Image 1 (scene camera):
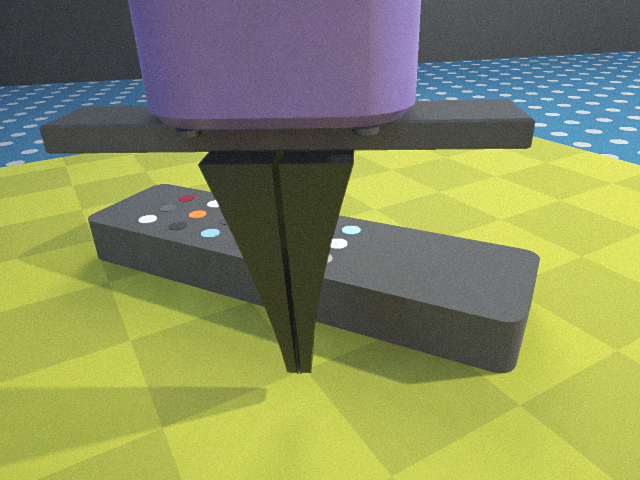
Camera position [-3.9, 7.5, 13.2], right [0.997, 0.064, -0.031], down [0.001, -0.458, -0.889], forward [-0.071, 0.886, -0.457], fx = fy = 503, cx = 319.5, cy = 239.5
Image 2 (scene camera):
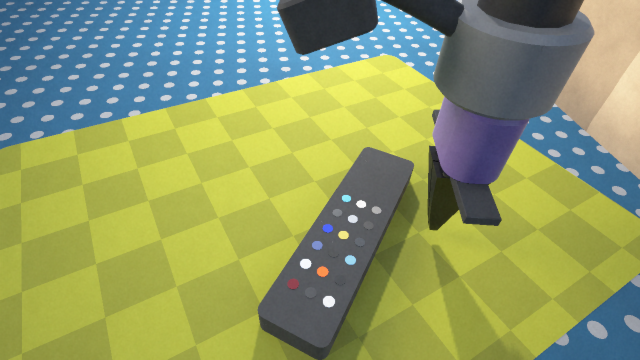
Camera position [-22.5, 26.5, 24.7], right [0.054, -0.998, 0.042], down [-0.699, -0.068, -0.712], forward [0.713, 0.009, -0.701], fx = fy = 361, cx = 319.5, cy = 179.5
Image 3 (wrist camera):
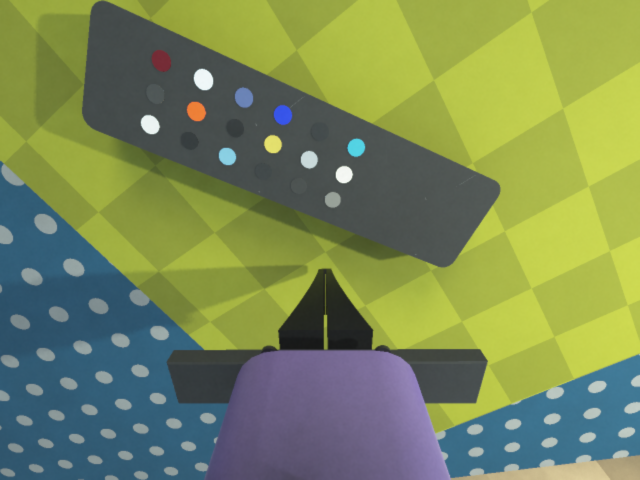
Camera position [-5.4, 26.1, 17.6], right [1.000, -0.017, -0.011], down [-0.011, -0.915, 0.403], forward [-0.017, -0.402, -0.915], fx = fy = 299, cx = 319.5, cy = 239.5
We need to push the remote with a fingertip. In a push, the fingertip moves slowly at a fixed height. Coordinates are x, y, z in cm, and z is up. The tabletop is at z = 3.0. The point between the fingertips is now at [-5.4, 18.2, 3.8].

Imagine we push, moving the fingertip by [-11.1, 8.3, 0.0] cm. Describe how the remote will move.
It slides along with almost no turn.
